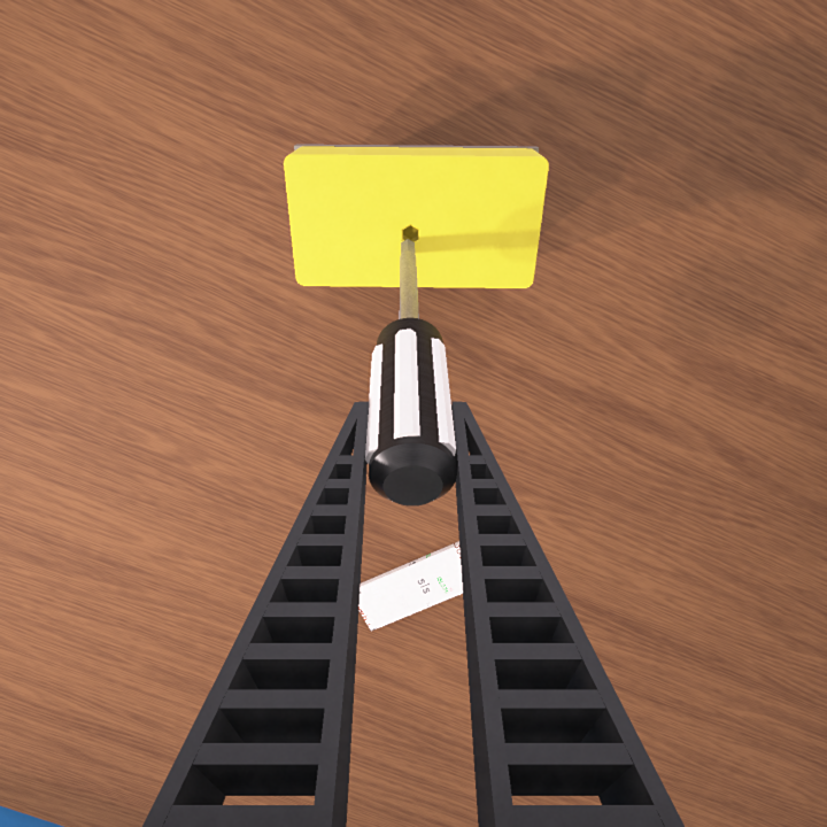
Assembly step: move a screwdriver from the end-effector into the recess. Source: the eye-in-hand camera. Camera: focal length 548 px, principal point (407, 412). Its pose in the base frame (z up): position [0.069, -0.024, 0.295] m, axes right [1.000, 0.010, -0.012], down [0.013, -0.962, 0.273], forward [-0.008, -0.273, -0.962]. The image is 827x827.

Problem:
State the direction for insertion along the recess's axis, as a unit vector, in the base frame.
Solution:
[0.00, 0.28, -0.96]
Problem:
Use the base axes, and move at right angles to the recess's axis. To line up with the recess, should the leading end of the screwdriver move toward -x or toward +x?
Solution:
+x
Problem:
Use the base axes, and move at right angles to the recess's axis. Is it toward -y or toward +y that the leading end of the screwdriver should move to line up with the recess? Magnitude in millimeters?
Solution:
+y, 3.6 mm
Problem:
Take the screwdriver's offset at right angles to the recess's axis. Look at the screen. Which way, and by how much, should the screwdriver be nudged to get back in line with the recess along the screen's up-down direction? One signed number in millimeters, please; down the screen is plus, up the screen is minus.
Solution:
-3.7 mm
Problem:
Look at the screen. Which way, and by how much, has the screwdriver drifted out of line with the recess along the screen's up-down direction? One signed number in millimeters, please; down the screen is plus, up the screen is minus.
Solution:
+3.7 mm
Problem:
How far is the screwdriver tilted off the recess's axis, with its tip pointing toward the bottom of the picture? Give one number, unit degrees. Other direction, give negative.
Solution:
-8
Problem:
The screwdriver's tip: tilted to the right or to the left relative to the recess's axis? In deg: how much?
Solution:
Left, 1°
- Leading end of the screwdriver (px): (407, 246)
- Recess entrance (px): (410, 235)
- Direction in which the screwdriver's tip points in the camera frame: [-0.01, -0.65, 0.76]
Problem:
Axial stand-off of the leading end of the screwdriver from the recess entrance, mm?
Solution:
Hard to tell from nearly end-on: roughly 0 to 7 mm. A side view would settle it.
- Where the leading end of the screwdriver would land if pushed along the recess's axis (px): (407, 245)
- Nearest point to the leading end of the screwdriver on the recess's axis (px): (410, 235)
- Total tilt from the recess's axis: 8°
